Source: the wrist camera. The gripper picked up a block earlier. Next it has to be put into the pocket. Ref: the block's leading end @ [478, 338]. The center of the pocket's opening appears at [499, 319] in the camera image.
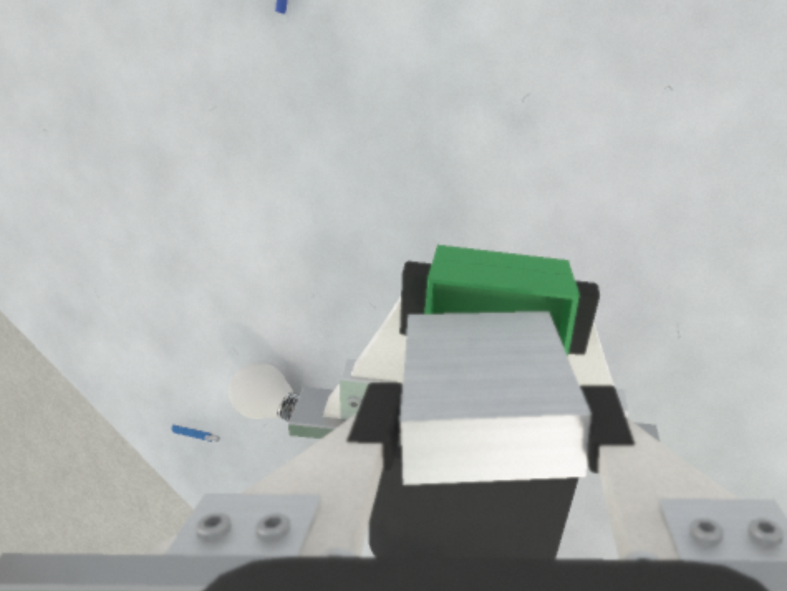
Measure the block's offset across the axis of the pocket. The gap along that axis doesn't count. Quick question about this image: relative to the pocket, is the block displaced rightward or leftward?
It's displaced leftward.
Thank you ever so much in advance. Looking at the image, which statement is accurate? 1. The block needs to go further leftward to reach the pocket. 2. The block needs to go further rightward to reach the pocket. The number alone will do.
2
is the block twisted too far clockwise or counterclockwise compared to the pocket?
counterclockwise
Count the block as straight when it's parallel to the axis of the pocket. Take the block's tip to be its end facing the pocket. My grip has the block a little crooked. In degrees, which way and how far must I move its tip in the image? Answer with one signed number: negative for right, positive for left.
-5°
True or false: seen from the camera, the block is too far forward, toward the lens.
False
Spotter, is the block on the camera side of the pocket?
No
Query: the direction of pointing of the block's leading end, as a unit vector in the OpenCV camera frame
[-0.09, -0.39, 0.92]
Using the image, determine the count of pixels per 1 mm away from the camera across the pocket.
3.6
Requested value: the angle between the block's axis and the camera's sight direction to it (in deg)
26 deg
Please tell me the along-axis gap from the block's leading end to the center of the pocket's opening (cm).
1.04 cm
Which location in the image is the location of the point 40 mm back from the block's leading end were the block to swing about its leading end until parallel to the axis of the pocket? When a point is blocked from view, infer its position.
[473, 429]
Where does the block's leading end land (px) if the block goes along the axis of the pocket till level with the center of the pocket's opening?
[480, 321]
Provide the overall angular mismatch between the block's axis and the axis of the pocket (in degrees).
5 deg
